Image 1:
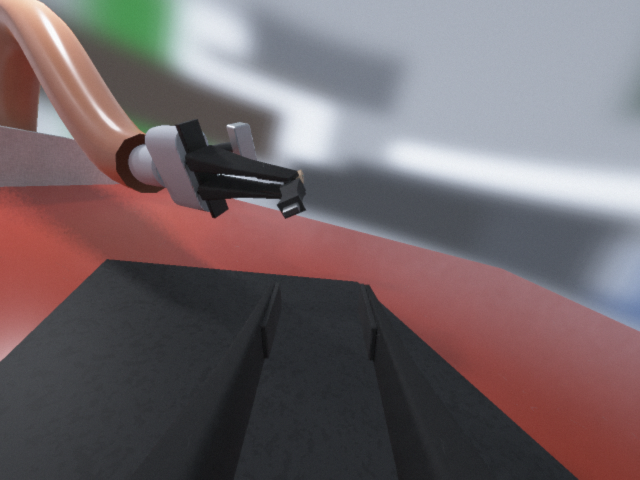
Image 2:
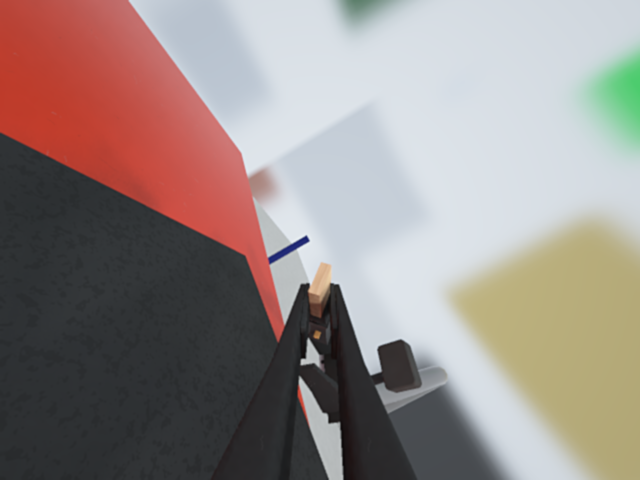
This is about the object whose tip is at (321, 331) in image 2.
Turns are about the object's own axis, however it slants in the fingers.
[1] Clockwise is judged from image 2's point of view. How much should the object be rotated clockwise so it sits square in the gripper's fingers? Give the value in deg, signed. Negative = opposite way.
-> -19
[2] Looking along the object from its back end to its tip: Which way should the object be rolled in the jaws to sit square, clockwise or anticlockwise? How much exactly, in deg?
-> 19° anticlockwise
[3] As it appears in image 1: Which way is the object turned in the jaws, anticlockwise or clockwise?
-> Anticlockwise
